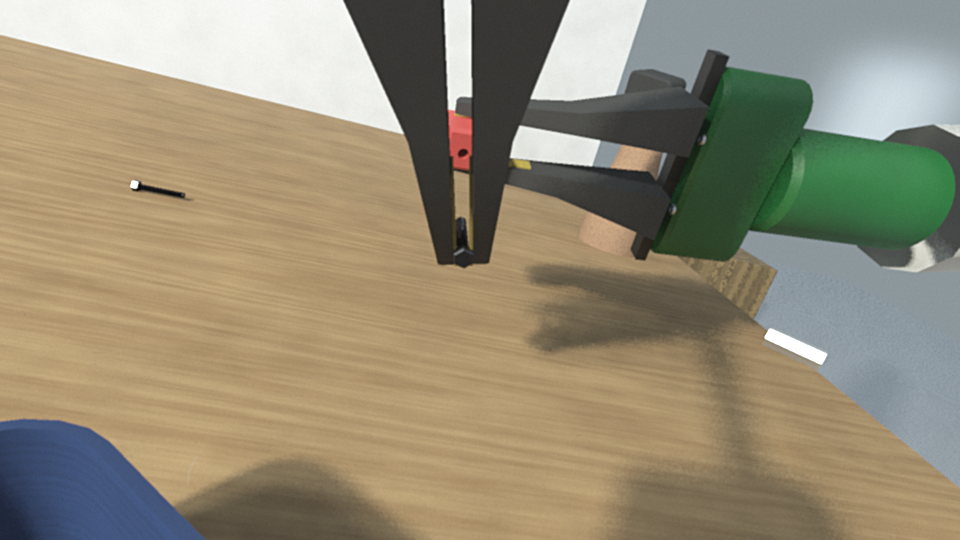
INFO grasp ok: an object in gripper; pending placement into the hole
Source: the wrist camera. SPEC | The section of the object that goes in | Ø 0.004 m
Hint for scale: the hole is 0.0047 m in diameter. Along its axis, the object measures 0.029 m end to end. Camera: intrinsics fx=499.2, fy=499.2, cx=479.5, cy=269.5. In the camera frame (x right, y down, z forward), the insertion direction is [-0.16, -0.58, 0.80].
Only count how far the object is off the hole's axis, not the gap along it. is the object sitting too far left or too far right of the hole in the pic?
too far left

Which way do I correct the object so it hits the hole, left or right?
right
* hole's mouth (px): (463, 153)
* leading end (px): (460, 221)

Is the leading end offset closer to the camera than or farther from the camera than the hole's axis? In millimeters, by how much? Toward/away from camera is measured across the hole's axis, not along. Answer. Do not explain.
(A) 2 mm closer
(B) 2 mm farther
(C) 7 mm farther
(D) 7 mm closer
C

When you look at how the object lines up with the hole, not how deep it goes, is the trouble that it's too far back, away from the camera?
Yes
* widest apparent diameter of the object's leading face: 11 px
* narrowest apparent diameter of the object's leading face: 10 px

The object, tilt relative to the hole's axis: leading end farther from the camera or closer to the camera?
farther

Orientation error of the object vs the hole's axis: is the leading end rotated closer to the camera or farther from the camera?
farther

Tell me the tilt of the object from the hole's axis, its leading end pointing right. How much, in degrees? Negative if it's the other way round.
4

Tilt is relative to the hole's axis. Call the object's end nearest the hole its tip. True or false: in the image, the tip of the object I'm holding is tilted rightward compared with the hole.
True
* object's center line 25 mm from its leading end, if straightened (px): (470, 260)
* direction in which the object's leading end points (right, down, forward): [-0.07, -0.49, 0.87]
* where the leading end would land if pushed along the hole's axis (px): (448, 175)
